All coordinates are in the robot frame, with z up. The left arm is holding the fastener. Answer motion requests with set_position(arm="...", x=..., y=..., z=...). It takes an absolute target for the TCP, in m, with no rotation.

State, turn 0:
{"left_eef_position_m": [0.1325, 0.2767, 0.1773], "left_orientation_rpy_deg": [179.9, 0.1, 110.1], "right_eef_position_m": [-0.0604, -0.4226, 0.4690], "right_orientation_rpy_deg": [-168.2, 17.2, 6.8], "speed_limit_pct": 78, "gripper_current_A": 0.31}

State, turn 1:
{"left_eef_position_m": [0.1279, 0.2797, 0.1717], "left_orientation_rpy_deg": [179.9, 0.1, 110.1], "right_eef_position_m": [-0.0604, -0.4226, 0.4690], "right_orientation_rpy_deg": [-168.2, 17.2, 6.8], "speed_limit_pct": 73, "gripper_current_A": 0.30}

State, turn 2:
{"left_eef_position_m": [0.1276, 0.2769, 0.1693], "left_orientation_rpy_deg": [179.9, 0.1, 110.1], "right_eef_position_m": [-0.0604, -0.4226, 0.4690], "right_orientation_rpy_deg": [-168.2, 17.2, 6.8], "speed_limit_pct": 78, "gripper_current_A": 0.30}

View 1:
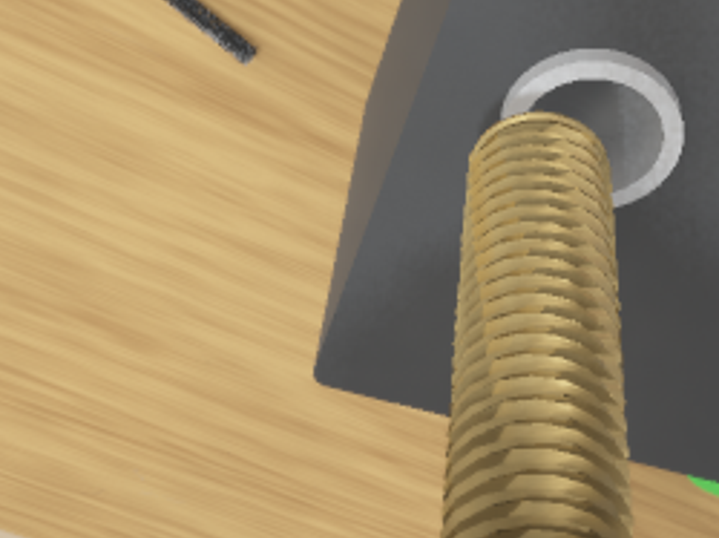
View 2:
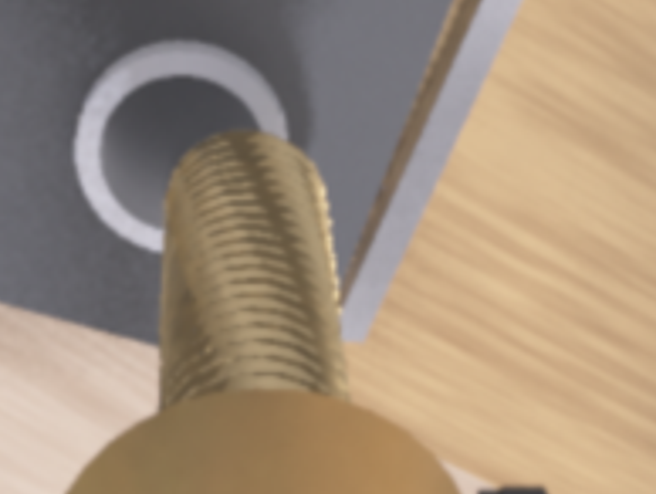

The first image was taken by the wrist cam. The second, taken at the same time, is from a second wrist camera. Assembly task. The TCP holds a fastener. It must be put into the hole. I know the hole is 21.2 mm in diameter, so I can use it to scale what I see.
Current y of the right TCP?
-0.4226
